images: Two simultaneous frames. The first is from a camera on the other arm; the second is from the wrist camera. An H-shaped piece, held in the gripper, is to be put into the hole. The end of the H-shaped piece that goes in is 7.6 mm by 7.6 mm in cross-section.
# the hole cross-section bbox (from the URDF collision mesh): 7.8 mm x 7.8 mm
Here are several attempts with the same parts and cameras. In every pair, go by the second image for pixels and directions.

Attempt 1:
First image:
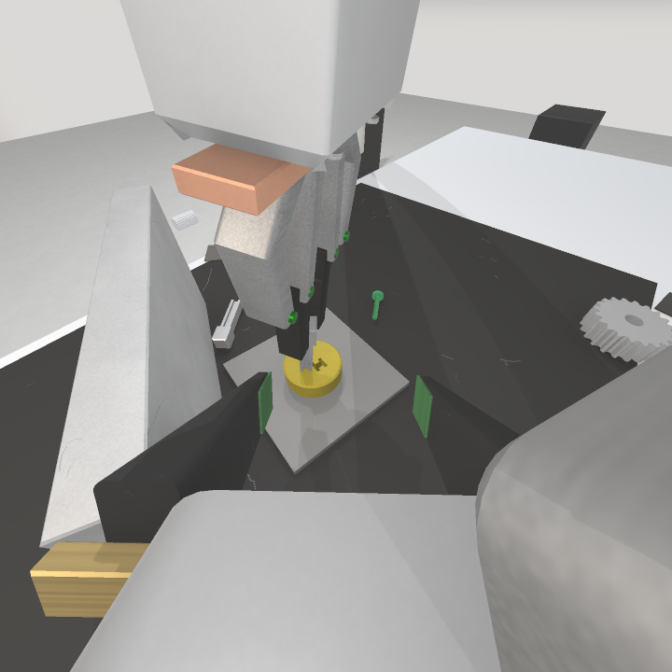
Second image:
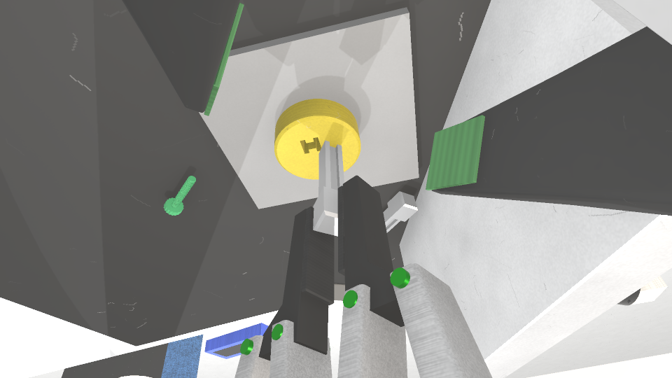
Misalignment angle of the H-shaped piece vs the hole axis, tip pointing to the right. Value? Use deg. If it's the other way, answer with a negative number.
2

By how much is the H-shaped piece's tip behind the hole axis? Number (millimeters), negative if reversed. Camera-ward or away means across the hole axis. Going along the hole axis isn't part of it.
2.3

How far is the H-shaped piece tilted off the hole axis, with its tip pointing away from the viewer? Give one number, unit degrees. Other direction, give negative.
7
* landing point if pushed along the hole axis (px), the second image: (330, 148)
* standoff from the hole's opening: 0.8 mm

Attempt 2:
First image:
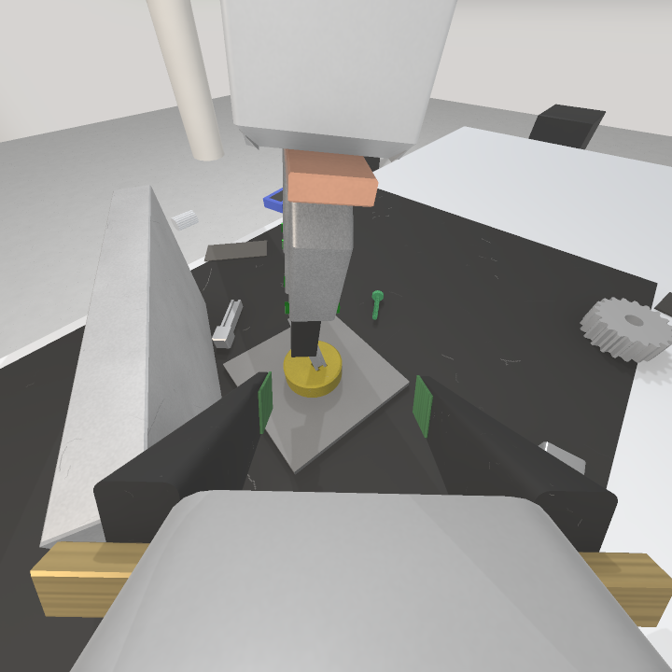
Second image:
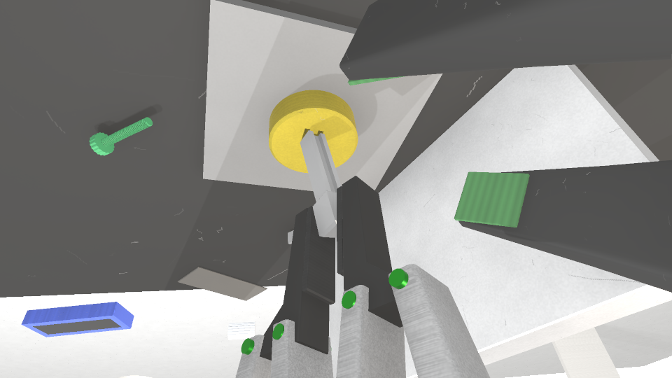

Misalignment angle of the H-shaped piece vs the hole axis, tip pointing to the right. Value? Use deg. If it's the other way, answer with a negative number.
-9

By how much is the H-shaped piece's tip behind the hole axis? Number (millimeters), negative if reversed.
0.0

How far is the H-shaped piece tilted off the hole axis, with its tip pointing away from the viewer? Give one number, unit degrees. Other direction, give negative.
-6
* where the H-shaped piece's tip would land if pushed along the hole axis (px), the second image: (312, 136)
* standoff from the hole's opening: 0.9 mm

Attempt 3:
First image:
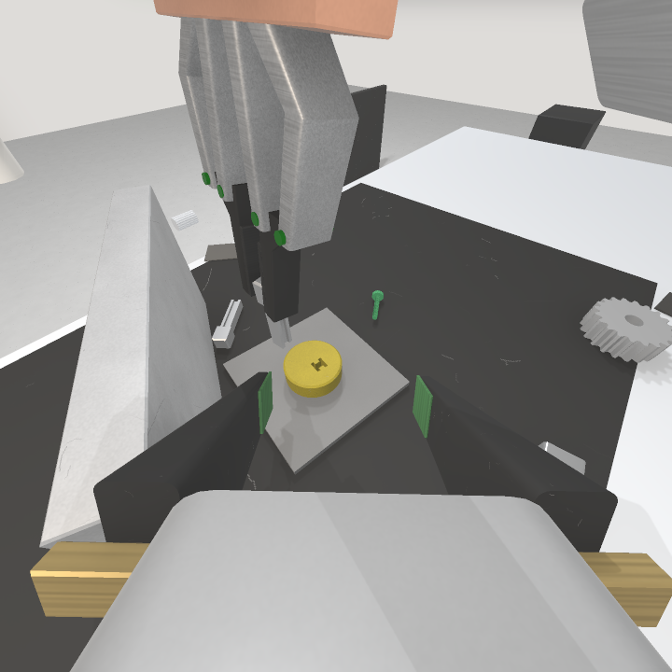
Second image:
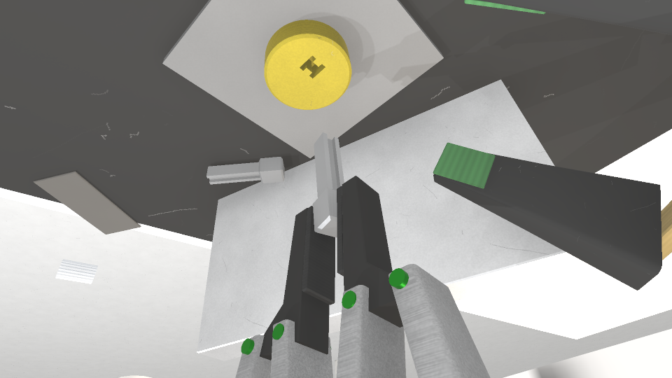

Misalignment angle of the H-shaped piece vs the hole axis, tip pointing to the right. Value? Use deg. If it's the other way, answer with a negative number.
0

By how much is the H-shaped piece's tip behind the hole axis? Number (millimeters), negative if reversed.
19.2

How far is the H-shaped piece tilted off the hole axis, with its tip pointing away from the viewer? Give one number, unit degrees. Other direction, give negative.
0
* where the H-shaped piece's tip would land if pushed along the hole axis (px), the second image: (322, 103)
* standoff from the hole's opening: 25.4 mm
